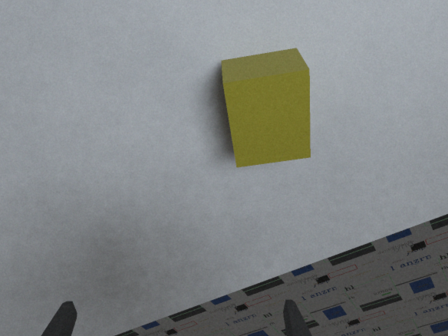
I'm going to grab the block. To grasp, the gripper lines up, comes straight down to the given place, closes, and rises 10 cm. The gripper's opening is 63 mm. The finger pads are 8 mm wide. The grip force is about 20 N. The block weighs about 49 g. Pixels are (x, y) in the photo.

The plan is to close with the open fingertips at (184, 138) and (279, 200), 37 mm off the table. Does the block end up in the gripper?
No
